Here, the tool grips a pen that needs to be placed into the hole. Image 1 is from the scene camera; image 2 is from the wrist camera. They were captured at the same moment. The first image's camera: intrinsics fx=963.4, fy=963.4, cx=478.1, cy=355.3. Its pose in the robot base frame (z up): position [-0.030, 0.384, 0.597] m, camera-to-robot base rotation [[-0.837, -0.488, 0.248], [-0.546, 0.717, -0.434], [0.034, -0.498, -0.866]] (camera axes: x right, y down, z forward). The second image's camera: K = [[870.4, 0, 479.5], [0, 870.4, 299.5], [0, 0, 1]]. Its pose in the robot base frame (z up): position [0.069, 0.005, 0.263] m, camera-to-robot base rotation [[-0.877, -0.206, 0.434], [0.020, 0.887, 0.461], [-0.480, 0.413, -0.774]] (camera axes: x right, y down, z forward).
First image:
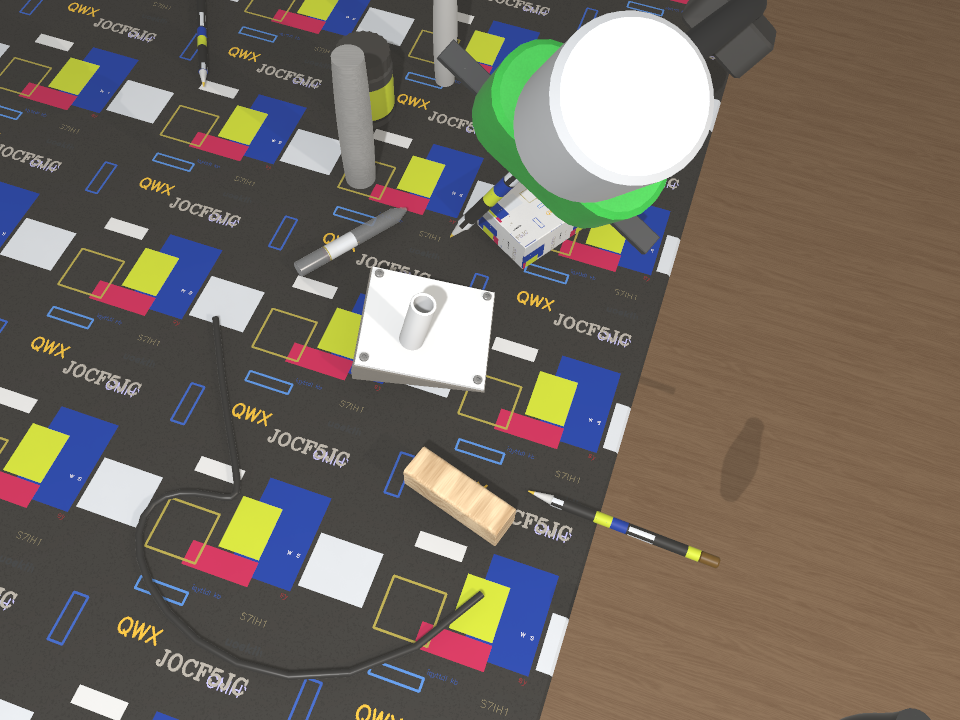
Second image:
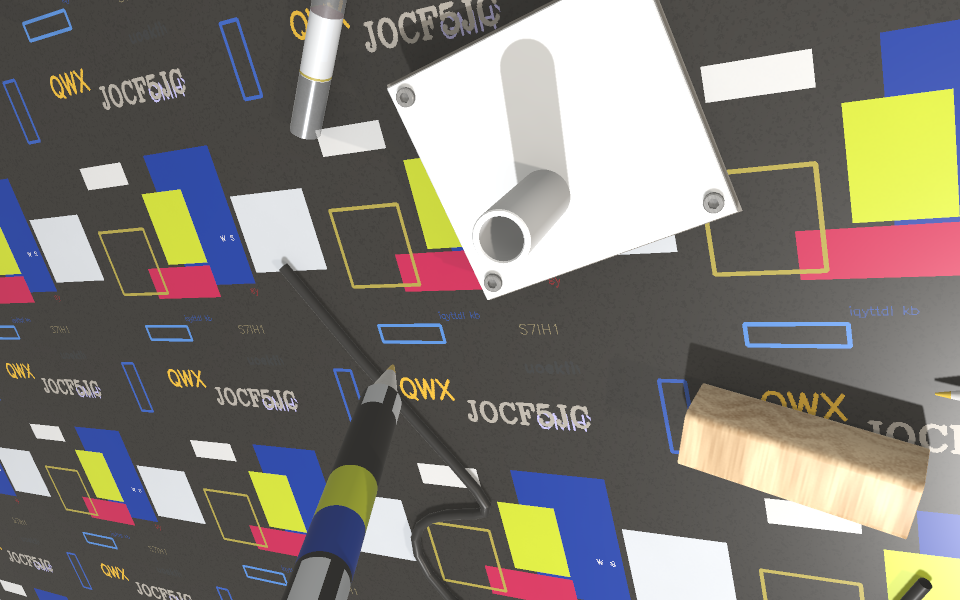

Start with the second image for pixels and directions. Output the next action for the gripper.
Tilt the pen's tail end 17° left and 3° down in the image, pivoting on its leading end. Shift the pen 2 mm left. Then slide it straight in.
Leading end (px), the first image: (450, 236)
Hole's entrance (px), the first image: (423, 303)
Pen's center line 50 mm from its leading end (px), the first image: (492, 197)
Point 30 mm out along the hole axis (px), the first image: (432, 279)
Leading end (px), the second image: (392, 366)
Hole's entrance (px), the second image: (500, 239)
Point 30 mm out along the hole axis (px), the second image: (465, 274)
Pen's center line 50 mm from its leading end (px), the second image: (347, 499)
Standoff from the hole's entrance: 81 mm
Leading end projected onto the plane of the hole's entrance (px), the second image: (508, 244)
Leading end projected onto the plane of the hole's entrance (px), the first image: (425, 307)
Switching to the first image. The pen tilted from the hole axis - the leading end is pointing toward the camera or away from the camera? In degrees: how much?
Away, 2°
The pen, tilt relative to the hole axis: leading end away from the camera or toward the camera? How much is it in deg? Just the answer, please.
Away, 2°
